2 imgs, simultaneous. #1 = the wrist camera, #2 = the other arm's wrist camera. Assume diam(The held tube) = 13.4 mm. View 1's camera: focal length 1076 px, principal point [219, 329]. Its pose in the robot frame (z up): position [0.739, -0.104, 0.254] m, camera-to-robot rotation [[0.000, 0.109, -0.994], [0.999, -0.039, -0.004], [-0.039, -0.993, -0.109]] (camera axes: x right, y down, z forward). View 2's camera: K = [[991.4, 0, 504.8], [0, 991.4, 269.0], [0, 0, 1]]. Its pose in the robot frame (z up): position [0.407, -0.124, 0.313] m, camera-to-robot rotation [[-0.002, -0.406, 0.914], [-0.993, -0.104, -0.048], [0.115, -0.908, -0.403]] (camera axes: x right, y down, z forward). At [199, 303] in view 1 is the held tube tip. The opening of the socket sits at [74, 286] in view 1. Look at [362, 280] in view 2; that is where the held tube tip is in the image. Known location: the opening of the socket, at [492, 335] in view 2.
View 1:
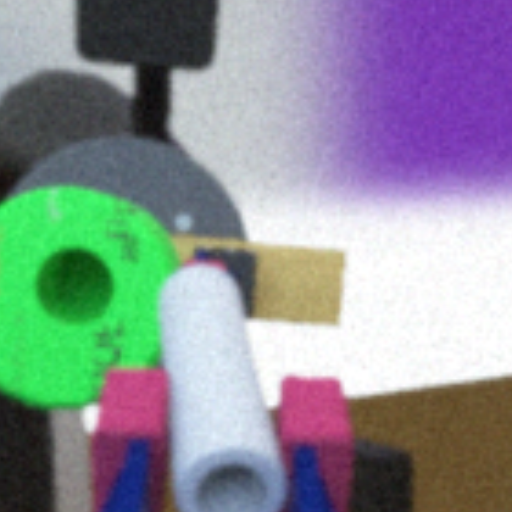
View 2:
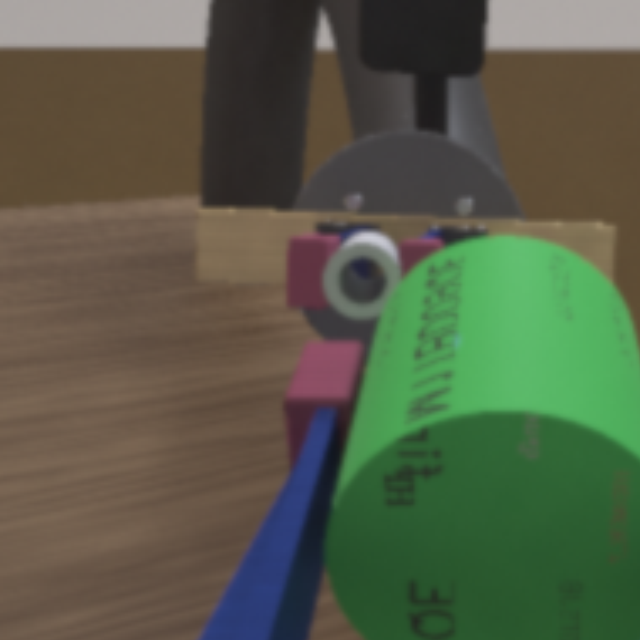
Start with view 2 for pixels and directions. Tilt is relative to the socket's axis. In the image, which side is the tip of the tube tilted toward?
Right
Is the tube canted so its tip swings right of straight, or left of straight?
Right
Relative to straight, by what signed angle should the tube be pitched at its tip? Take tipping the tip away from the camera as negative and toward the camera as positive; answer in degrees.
-21°
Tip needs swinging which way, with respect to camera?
Away from the camera.
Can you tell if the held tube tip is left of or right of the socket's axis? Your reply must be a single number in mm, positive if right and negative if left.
-22.6
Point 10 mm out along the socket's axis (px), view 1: [66, 289]
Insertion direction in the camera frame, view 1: [0.00, -0.10, 1.00]
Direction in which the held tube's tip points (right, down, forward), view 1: [-0.09, -0.45, 0.89]
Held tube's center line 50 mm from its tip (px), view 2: [368, 262]
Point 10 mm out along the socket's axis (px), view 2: [493, 306]
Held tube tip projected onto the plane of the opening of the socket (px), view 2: [345, 334]
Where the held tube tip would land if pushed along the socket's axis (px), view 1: [201, 295]
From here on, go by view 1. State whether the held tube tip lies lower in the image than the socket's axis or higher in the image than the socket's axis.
Lower
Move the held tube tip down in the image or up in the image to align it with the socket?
Up
